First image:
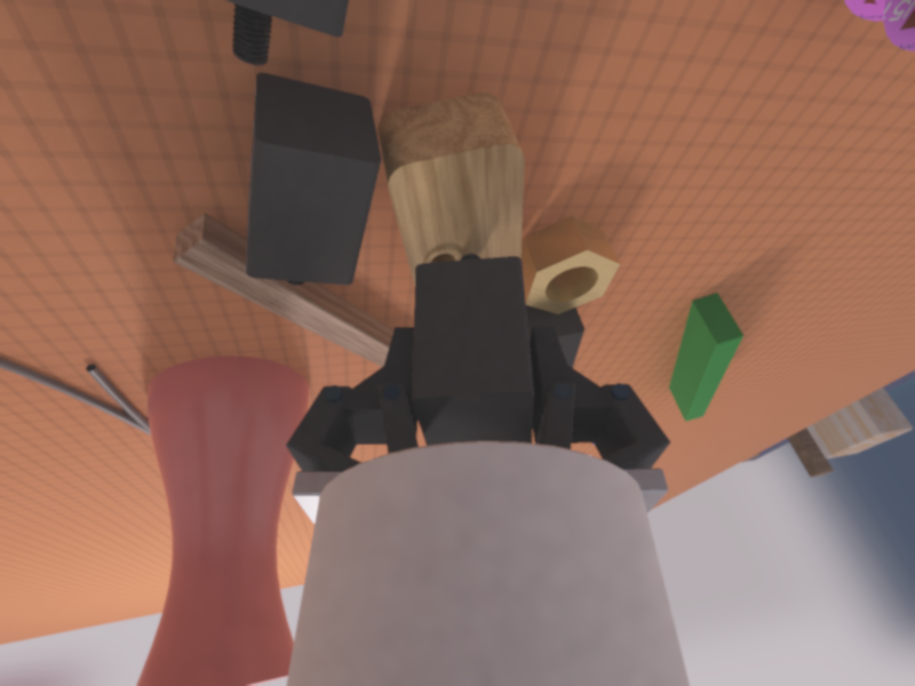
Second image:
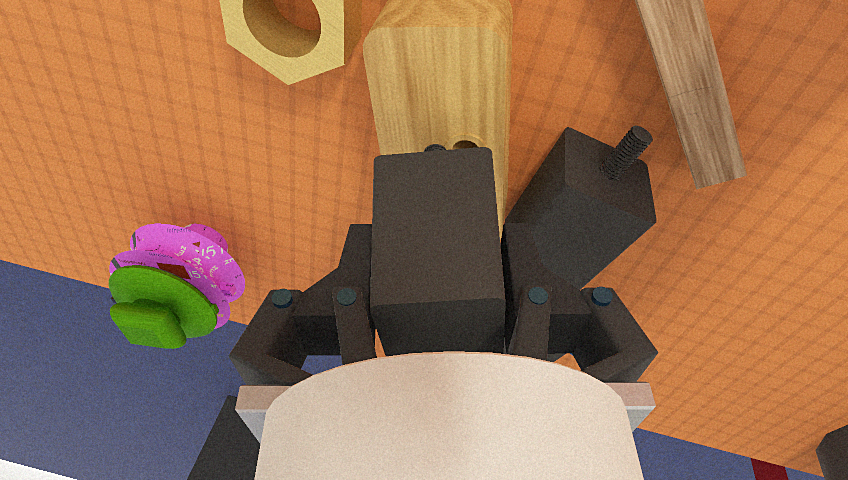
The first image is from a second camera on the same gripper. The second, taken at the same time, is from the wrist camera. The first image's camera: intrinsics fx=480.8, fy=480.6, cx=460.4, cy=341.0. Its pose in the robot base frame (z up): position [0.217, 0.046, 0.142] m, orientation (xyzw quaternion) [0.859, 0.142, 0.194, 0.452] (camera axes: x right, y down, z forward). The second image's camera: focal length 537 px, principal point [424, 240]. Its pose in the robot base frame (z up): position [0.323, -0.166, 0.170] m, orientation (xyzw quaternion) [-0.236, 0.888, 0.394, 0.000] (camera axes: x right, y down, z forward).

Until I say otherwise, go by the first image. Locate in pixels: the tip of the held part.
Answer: [470, 261]

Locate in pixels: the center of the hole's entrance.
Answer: [443, 263]

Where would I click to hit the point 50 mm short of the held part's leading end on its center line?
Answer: [474, 375]

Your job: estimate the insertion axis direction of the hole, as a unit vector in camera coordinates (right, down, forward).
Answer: [-0.21, -0.83, 0.52]

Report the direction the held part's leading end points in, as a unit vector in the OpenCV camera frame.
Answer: [-0.01, -0.79, 0.62]

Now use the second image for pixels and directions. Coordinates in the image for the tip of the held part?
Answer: [435, 152]

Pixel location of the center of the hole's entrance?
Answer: [465, 153]

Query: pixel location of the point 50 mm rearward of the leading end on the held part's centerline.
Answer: [439, 279]

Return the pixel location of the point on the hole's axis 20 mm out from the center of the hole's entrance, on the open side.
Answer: [456, 193]

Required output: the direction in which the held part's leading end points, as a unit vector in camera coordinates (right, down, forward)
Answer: [-0.01, -0.79, 0.62]

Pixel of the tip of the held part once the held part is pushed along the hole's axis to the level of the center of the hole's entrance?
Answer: [435, 150]

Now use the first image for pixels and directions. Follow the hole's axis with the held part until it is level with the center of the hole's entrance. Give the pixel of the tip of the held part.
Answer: [470, 259]

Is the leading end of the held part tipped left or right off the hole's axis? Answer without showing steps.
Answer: Right

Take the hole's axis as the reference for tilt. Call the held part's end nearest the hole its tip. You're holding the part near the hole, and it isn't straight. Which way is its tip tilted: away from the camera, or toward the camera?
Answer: away

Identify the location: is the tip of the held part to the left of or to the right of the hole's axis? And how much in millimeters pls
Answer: Right, 9.7 mm

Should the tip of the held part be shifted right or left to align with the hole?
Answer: Left

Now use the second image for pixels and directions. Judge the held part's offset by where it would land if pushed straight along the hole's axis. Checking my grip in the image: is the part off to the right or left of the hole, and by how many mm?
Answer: Left, 9.6 mm

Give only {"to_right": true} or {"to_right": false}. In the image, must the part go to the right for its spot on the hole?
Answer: {"to_right": true}
